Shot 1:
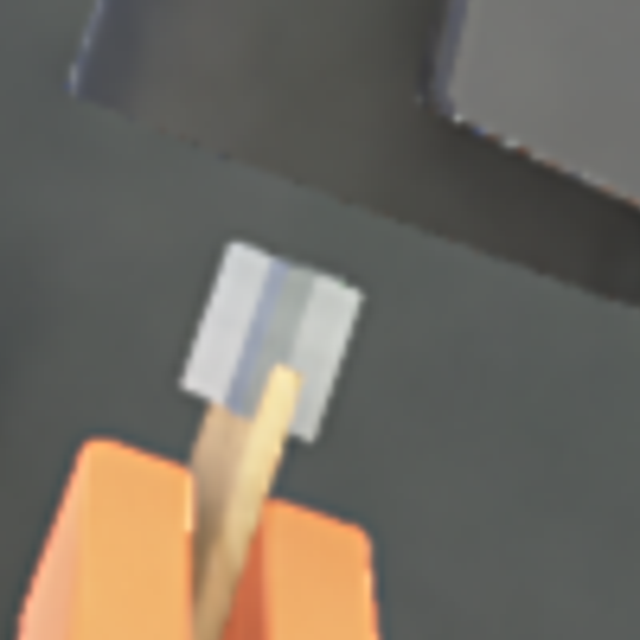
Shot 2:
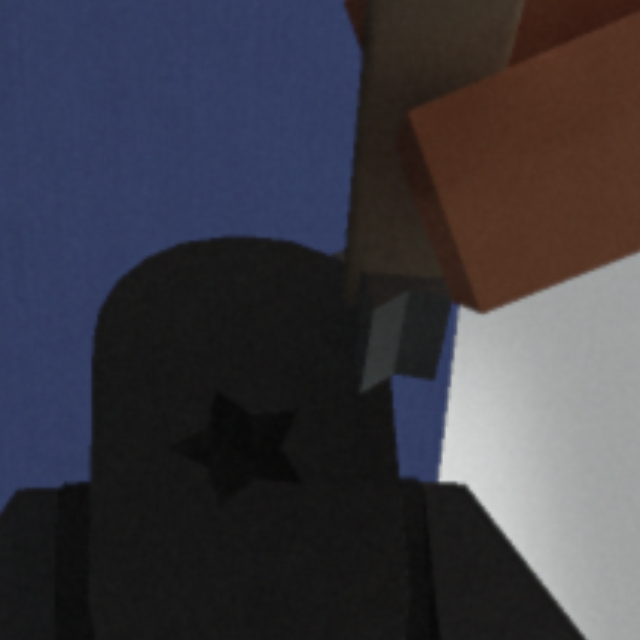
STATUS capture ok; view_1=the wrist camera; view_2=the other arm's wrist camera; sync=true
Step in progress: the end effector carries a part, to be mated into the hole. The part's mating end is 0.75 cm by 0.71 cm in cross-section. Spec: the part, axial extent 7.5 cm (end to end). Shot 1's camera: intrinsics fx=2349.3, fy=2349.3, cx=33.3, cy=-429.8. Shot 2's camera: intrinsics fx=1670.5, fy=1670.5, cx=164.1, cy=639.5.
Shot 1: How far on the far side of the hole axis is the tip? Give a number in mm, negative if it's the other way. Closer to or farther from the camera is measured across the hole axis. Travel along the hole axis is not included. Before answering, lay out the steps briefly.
Shot 1: tip at (299, 265), hole at (338, 192)
Shot 2: tip at (384, 347), hole at (240, 447)
Let g be the gap along the axis, d the offset away from shot 1's camera, and s the offset to the right in shot 1
s ≈ -0.8 mm
In shot 1 it looks 4.4 mm out along the axis: 1.0 g - 0.03 d = 4.4
In shot 2 it looks 8.6 mm across the axis (right is positive): -0.9 d + 0.44 s = 8.6
Solving: g = 4.1 mm, d = -9.9 mm
So: -9.9

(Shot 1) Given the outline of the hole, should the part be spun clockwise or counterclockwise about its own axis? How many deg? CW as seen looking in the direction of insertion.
Counterclockwise, 7 degrees
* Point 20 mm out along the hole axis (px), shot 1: (223, 532)
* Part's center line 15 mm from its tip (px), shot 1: (206, 542)
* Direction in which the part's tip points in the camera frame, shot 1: [0.35, -0.92, 0.17]
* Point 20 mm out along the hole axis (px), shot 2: (249, 227)
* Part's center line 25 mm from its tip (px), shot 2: (440, 25)
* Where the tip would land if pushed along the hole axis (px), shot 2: (377, 386)
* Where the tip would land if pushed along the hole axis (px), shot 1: (323, 193)
